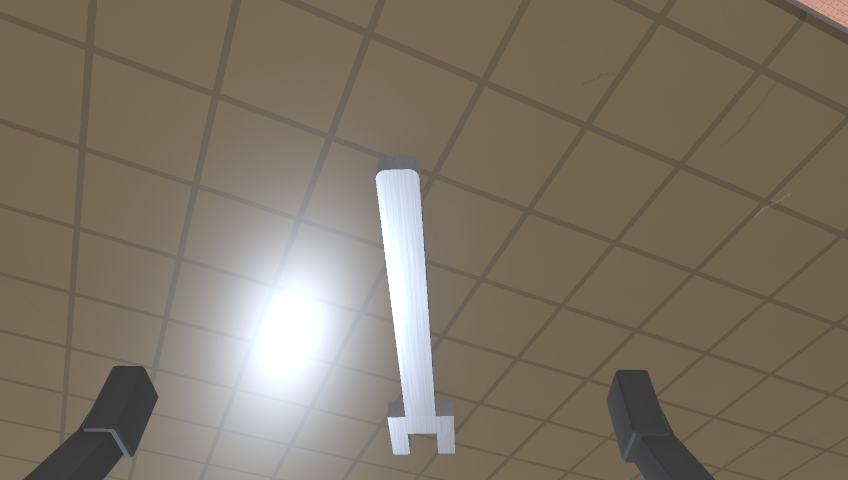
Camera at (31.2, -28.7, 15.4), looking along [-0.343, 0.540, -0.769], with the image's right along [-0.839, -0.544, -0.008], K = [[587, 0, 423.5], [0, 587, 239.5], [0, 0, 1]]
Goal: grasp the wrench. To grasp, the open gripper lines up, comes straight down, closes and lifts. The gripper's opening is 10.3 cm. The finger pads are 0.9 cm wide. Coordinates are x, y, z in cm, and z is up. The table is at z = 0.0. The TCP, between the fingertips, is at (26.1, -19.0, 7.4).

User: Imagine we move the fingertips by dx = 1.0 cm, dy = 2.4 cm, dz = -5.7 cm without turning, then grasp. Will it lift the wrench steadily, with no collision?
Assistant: No.

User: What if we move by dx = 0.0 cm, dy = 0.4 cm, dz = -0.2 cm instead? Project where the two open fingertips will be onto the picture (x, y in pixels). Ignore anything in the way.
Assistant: (150, 383) and (596, 386)
